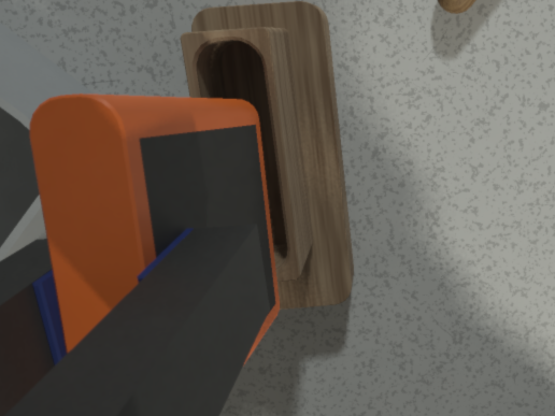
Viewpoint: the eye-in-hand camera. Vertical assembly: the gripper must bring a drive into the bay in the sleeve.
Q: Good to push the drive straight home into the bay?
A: Not yet. Tilt the drive's back end 2° right and 6° toward the bottom of the picture, pivoting on its leading end. Shift the drive 13.6 mm toward the top of the picture. Then push it straight in.
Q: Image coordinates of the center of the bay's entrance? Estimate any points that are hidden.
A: (243, 163)
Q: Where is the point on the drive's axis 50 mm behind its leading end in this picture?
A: (182, 254)
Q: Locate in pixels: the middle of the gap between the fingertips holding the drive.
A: (156, 273)
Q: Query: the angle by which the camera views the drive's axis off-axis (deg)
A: 18°
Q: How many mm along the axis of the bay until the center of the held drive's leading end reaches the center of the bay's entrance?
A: 7.8 mm
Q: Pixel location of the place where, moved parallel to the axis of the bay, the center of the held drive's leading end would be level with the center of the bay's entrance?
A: (250, 208)
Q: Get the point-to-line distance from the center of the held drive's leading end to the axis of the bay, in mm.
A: 13.6 mm
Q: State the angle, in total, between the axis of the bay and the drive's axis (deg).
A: 6°
